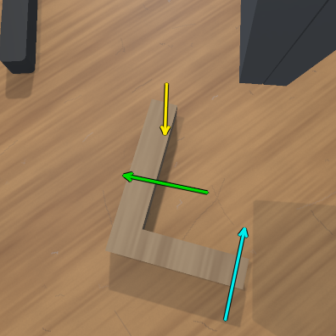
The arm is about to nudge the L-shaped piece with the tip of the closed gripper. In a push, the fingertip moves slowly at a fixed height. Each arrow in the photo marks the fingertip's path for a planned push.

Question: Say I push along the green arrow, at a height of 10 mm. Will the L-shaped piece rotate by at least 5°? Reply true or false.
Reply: true
